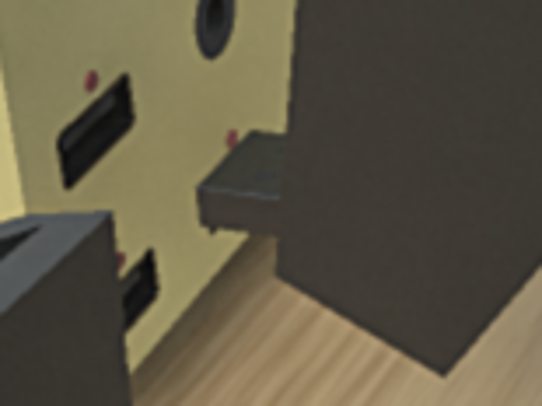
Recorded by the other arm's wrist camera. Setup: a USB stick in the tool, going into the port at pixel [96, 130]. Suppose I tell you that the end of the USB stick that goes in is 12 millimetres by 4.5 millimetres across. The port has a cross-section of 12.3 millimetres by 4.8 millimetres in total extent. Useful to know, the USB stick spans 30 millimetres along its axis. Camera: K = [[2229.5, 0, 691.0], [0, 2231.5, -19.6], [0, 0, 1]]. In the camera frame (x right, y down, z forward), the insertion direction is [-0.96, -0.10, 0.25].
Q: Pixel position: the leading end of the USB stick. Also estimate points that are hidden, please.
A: (224, 176)
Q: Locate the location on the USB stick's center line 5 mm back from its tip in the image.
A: (272, 183)
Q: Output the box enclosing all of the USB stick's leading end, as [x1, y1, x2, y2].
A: [193, 127, 254, 228]
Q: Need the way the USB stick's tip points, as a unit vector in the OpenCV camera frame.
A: [-0.96, -0.10, 0.25]
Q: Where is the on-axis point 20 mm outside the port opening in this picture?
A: (294, 156)
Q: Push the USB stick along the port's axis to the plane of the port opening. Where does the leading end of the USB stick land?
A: (138, 165)
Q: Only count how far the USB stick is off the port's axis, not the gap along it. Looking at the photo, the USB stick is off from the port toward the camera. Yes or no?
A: No
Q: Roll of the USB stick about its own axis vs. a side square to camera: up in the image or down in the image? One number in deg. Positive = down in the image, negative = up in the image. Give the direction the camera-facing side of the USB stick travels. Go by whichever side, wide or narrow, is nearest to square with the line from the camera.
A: 32
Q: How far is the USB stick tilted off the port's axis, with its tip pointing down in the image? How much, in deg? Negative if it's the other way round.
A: 0
